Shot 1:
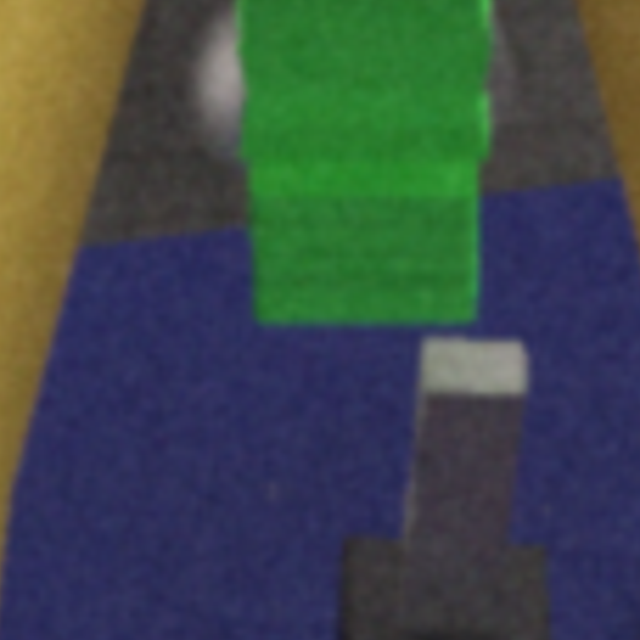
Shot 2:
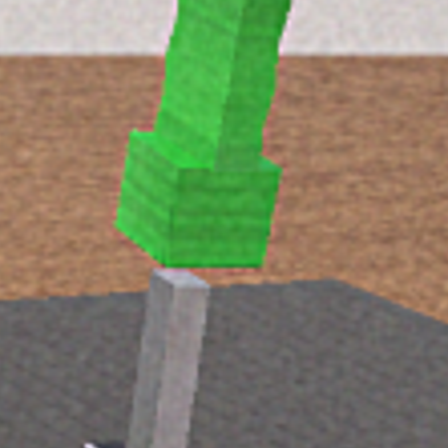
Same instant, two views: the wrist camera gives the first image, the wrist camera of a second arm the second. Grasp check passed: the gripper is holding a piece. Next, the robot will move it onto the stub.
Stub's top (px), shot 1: (474, 366)
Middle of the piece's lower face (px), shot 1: (364, 258)
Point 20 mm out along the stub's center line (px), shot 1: (501, 134)
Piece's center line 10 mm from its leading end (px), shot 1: (364, 143)
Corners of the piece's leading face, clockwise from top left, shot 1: (259, 194), (470, 194), (475, 326), (252, 326)
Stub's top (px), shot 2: (180, 277)
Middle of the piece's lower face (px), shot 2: (187, 247)
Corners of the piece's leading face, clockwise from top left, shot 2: (112, 226), (210, 227), (265, 268), (163, 268)
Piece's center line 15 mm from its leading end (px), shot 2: (211, 114)
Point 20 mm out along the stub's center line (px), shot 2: (205, 104)
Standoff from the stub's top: 6 mm
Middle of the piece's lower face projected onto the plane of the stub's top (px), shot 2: (180, 295)
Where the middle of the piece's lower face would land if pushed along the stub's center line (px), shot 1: (358, 321)
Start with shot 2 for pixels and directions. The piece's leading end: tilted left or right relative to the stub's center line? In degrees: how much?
Left, 2°
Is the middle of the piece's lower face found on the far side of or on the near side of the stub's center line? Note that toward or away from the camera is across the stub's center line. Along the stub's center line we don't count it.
Near side
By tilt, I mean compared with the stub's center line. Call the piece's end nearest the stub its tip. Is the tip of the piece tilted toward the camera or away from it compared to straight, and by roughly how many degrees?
Away from the camera, 4°
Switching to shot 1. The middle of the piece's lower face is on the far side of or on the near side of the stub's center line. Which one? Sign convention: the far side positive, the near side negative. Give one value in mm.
3
